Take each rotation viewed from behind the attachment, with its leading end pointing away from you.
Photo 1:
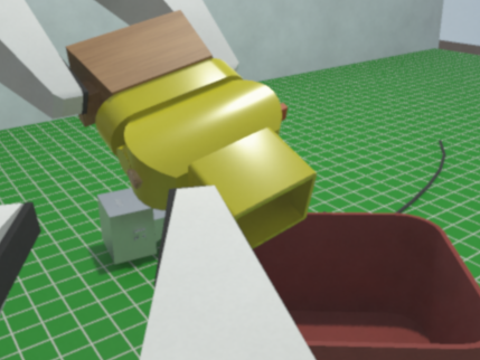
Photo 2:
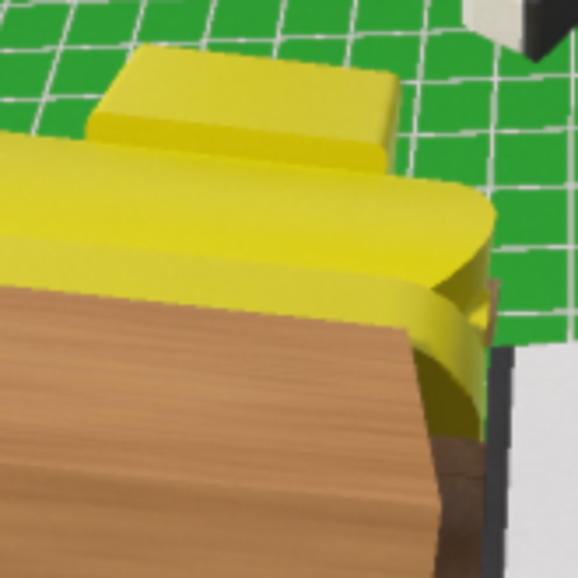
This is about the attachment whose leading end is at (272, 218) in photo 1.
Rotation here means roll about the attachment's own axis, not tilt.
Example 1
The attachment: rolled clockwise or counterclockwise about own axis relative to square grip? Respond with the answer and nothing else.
clockwise
